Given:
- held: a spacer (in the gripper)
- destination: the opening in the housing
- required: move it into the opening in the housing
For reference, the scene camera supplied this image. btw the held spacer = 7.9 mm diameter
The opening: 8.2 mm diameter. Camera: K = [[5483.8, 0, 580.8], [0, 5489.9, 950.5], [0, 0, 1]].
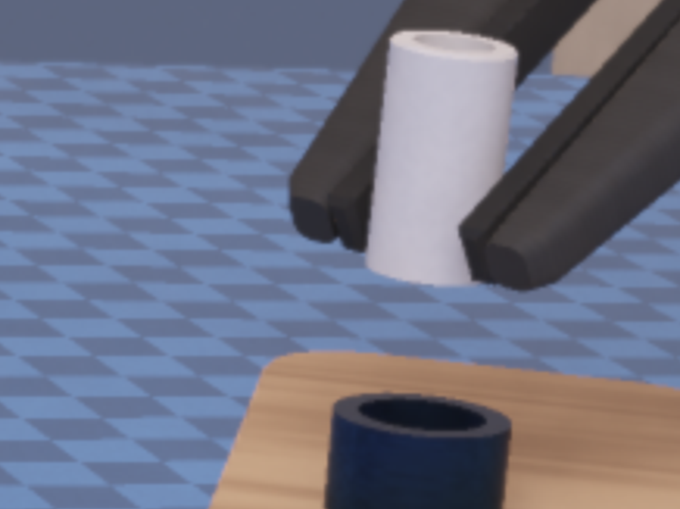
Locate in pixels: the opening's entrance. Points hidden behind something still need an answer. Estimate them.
(422, 414)
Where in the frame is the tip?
(428, 270)
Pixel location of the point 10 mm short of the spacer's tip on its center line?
(446, 111)
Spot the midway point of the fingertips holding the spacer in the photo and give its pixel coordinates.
(408, 243)
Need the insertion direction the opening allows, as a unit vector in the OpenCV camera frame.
[-0.10, 0.94, 0.32]
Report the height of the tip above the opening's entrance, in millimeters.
9.3
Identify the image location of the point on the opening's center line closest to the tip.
(436, 268)
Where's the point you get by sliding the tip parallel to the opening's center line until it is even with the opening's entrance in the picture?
(414, 416)
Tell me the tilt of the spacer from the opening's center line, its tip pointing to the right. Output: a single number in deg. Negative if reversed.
-1
